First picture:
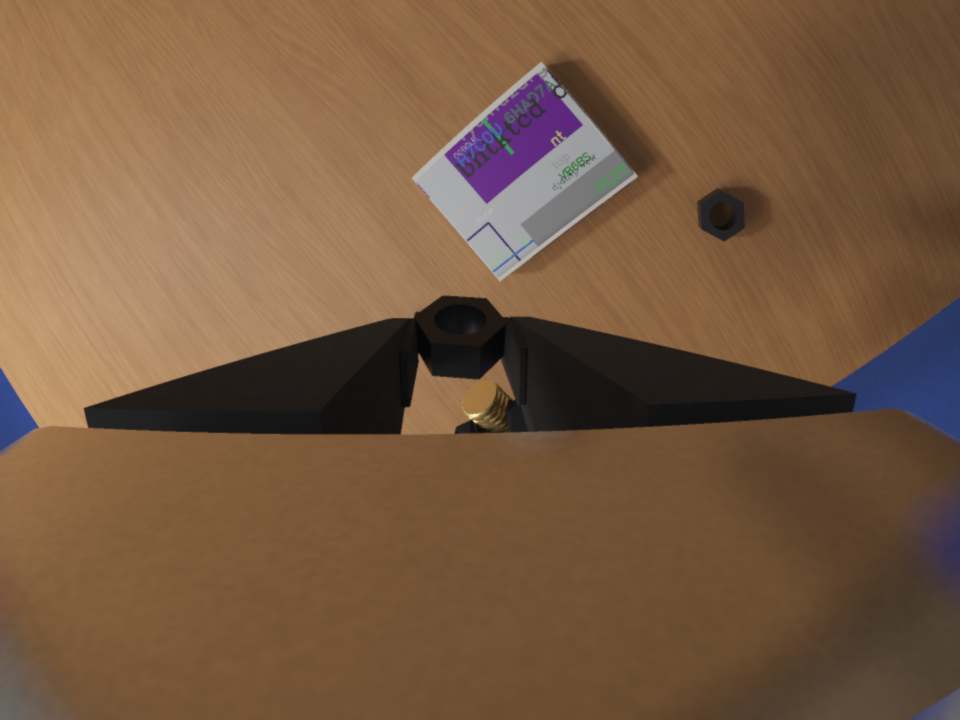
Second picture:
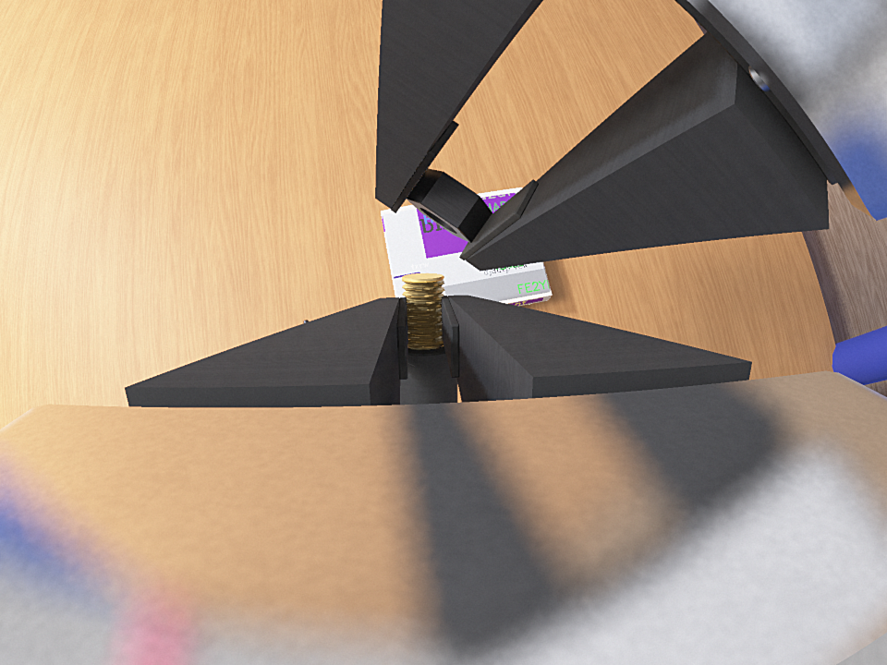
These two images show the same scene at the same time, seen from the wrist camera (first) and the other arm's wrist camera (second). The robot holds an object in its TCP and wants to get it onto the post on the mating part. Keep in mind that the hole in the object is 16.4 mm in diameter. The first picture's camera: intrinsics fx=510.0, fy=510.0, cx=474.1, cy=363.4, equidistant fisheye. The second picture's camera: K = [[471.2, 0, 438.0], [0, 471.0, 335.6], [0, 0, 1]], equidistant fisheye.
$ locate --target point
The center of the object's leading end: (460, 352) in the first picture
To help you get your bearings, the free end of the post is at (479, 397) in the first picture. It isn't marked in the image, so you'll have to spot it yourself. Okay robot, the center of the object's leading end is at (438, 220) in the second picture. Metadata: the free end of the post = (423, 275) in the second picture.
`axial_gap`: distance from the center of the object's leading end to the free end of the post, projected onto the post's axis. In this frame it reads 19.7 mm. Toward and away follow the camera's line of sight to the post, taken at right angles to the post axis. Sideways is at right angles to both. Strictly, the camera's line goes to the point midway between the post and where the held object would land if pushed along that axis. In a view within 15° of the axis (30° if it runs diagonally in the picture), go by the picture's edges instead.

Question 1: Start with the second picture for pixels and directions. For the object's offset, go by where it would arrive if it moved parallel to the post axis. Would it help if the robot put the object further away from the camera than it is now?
No
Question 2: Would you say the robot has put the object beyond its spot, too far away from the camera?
Yes
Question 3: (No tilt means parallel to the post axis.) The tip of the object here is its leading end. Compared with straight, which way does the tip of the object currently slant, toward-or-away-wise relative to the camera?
Toward the camera
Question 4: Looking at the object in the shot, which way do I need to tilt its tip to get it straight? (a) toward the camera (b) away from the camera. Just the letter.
b
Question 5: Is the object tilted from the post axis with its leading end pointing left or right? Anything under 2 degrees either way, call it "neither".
Left
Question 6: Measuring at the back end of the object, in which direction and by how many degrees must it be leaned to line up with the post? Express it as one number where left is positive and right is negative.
+35.9°
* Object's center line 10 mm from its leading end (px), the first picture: (460, 328)
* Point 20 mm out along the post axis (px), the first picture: (444, 365)
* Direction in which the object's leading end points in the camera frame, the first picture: [-0.02, 0.75, 0.66]
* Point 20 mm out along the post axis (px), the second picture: (421, 220)
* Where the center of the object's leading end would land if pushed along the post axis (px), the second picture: (439, 274)
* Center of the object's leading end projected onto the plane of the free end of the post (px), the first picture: (493, 383)
